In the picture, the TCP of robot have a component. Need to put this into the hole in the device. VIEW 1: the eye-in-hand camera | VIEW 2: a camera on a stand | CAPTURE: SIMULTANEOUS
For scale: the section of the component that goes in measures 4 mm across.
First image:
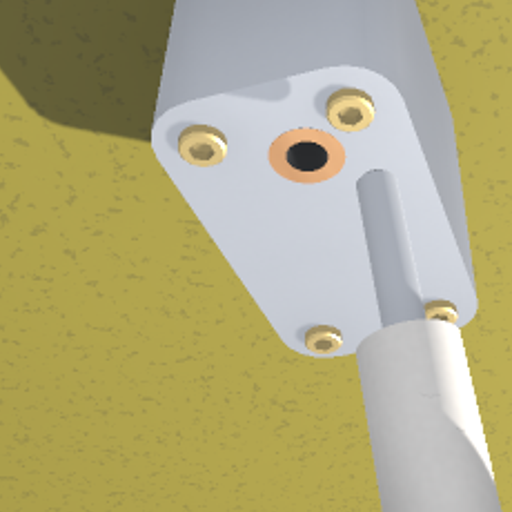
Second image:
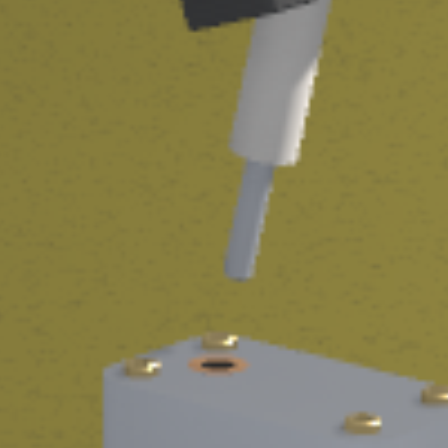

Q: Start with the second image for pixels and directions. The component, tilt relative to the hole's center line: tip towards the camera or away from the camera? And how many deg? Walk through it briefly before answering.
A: If it were straight, the component would be seen about 74° from end-on
It's seen about 71° from end-on
Its rear end leans 74 - 71 = 3° towards the camera, so its tip points away from the camera
=> 3° away

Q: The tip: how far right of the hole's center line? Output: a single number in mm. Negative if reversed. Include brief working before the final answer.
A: Tip at (236, 277), hole at (218, 364)
Gap along the axis ≈ 9.6 mm
Pushed straight in, it lands at (236, 345)
Its miss has a component of 18.3 px right
Scale that way ≈ 7.4 px/mm
Offset = 18.3 / 7.4 = 2.5 mm
=> 2.5

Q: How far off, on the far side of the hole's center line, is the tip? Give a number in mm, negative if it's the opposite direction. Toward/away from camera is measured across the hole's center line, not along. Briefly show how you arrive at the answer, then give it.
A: The second image: tip at (236, 277), hole at (218, 364)
The first image: tip at (375, 177), hole at (307, 156)
Let g be the gap along the axis, d the offset away from the second image's camera, and s the offset to the right in the second image
s ≈ 2.5 mm
In the second image it looks 11.8 mm out along the axis: 0.96 g + 0.29 d = 11.8
In the first image it looks 1.9 mm out along the axis: 0.7 g - 0.63 d + 0.35 s = 1.9
Solving: g = 9.6 mm, d = 9.0 mm
=> 9.0

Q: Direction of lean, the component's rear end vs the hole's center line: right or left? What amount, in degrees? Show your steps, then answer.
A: Tip at (236, 277)
30 mm back along its center line: (280, 67)
If it were straight, that would be at (237, 58)
The difference has a component of 43.7 px right
At about 7.53 px/mm, that's 43.7 / 7.53 = 5.8 mm
Its rear end leans asin(5.8 / 30) = 11° that way, so its tip points left
=> 11° right
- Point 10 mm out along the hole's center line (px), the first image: (305, 225)
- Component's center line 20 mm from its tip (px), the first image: (412, 365)
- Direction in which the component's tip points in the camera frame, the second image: [-0.21, 0.88, 0.43]
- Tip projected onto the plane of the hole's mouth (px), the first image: (372, 112)

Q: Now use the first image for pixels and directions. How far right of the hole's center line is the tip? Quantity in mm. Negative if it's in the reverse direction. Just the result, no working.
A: 6.9
